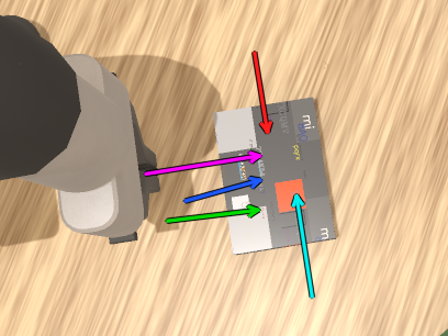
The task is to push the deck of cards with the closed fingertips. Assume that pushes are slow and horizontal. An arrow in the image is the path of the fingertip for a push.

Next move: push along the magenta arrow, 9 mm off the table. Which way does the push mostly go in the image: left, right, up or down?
right

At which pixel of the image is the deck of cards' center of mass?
[274, 176]

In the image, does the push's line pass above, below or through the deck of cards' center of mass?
Above it

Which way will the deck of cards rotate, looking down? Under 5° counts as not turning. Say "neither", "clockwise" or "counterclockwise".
clockwise
